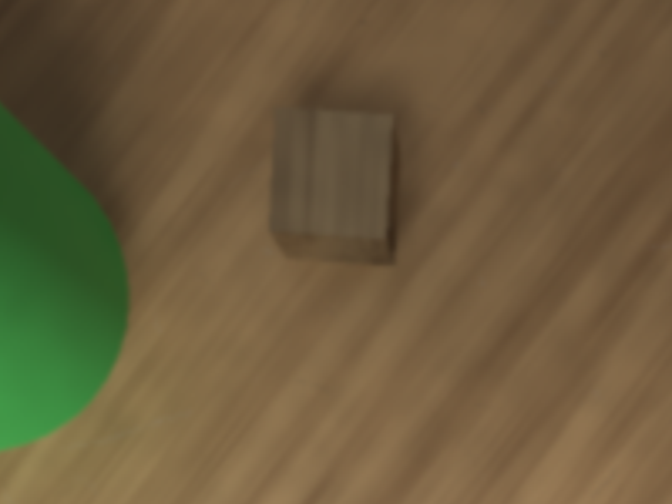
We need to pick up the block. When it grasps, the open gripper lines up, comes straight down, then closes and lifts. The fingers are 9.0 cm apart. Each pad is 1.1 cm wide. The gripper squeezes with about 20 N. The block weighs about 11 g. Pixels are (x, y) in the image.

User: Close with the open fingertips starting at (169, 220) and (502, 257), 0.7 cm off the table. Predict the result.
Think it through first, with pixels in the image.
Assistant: Way in: clear.
The fingers overlap it by 1.2 cm from their tips.
Width at the pads: 3.0 cm
Once gripped, the pads press on it head-on.
Weight: about 11 g
Center of mass: (337, 189), 1.3 cm horizontally from the middle of where it's gripped
The pads can hold that.
Answer: It's held firmly, and lifts cleanly.
